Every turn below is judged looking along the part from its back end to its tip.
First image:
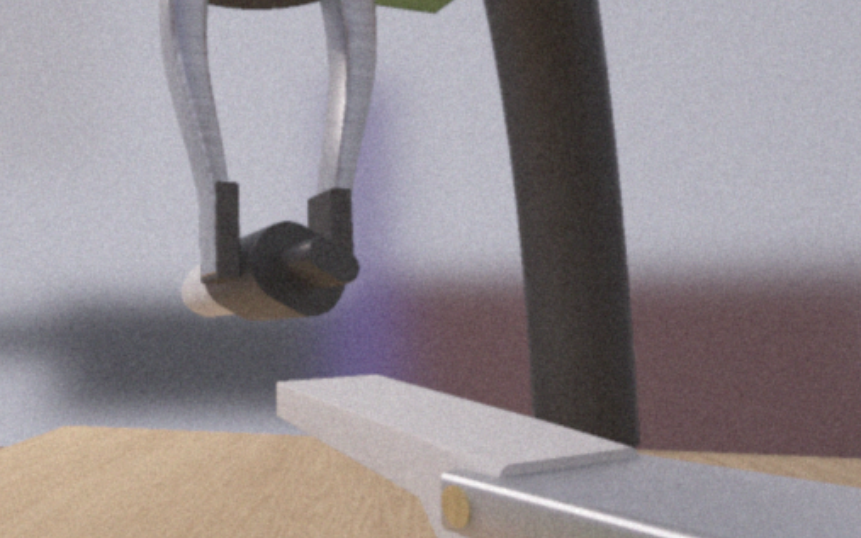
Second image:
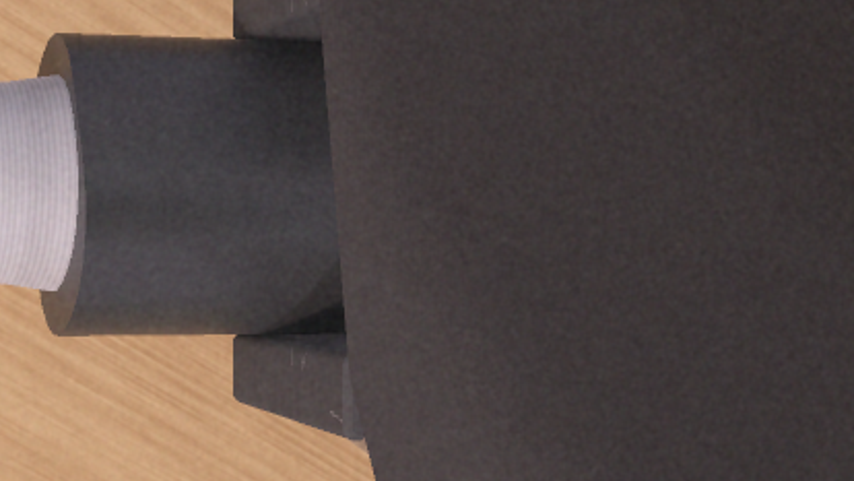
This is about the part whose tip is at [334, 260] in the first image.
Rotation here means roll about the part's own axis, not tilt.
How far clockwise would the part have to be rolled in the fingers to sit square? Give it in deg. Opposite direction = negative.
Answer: 28.2
